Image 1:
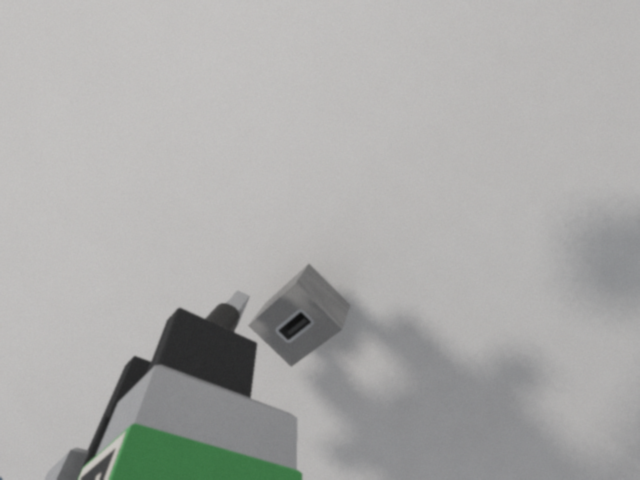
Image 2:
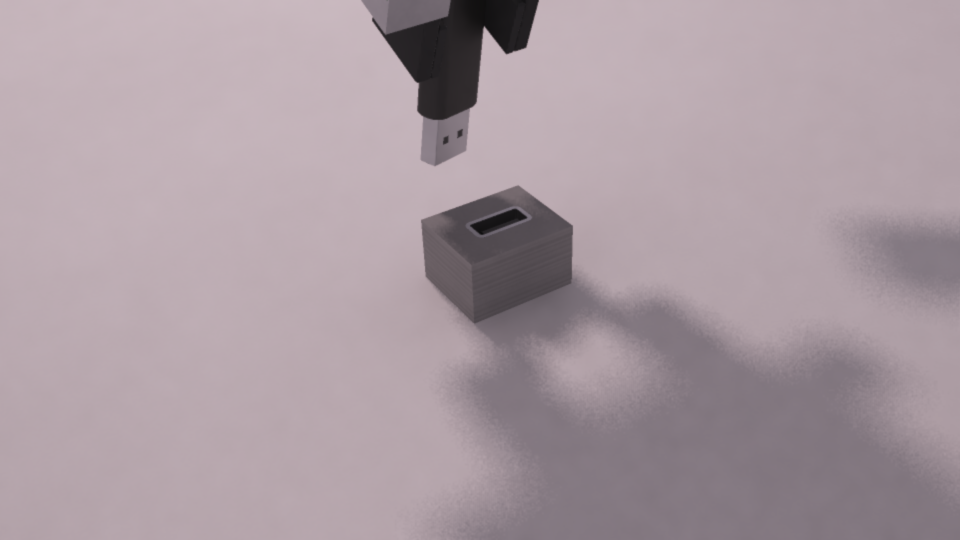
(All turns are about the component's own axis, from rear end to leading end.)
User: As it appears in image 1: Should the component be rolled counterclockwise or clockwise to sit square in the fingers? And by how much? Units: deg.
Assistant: Clockwise, 21°
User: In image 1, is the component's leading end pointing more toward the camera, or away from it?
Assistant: Away
